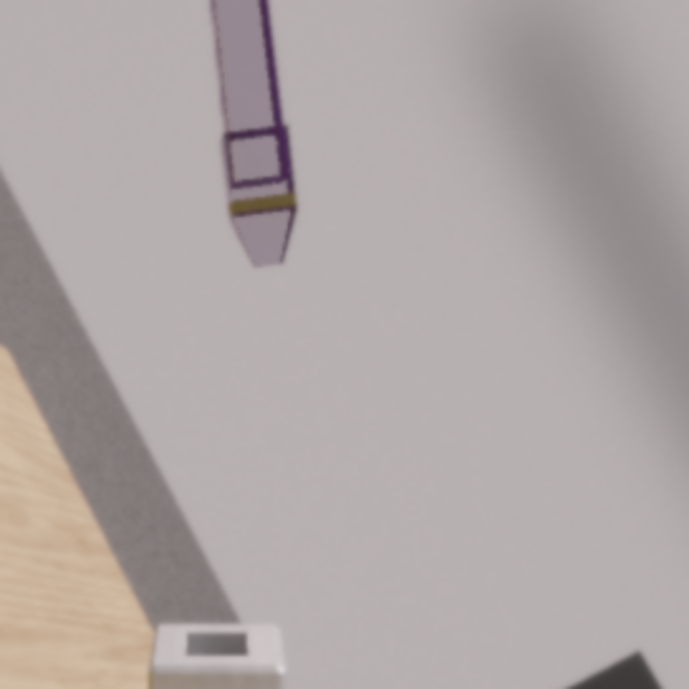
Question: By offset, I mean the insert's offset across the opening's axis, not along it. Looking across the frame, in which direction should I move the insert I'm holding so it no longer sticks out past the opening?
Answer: To the left.

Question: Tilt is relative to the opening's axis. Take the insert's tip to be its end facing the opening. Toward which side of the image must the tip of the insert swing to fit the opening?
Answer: Left

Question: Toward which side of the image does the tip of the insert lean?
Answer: Right
